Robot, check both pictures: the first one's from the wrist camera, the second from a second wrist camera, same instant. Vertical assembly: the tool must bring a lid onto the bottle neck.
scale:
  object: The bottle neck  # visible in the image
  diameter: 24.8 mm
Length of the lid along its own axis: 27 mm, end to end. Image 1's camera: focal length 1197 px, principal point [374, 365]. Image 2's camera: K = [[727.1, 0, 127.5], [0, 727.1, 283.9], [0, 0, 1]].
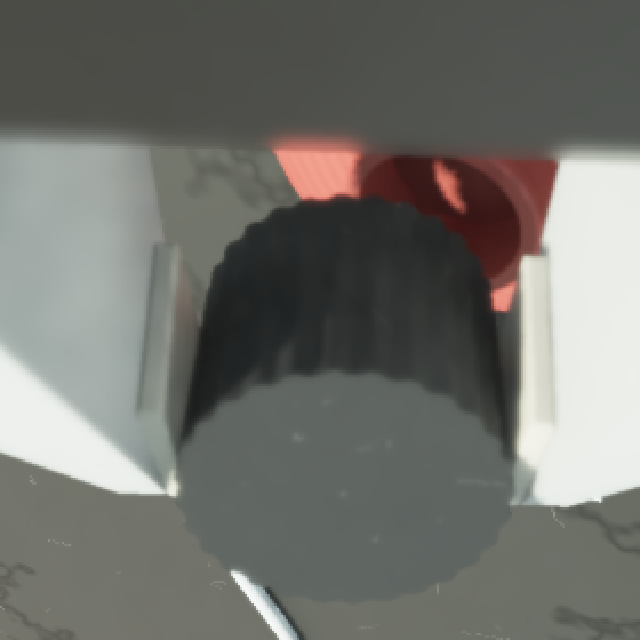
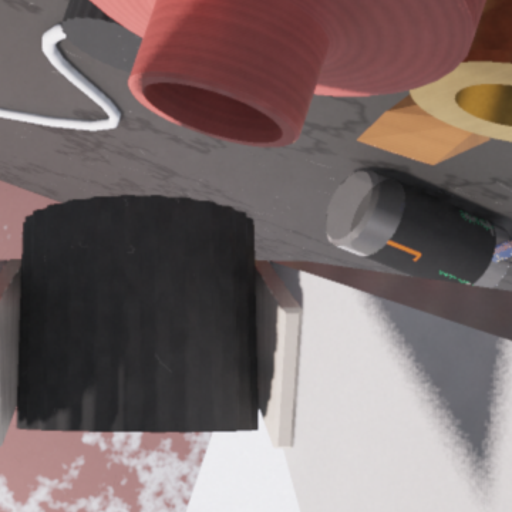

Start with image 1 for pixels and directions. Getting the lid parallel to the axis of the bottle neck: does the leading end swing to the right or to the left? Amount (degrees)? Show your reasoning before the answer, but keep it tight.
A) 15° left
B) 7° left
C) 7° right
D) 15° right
Leading end at [350, 314]
20 mm back along its center line: [346, 443]
If it were straight, that would be at [282, 451]
The difference has a component of 54.0 px to the right
At about 10.16 px/mm, that's 54.0 / 10.16 = 5.3 mm
Its back end leans asin(5.3 / 20) = 15° that way, so its leading end points to the left
Answer: D
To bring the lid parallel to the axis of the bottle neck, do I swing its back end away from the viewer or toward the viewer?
away
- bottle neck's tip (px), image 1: [438, 221]
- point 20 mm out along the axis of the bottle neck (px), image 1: [384, 338]
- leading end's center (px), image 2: [138, 227]
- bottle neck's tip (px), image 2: [211, 114]
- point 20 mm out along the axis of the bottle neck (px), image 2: [165, 251]
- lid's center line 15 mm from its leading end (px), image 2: [137, 336]
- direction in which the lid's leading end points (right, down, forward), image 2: [0.01, -0.99, 0.17]
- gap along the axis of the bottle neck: 18.2 mm
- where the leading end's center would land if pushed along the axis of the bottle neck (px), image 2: [180, 103]
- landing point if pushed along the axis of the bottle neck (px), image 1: [401, 211]
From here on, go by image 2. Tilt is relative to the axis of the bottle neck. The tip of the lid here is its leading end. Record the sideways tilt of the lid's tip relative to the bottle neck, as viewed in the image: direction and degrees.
Left, 18°
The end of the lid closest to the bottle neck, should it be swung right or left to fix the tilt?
It should be swung right.
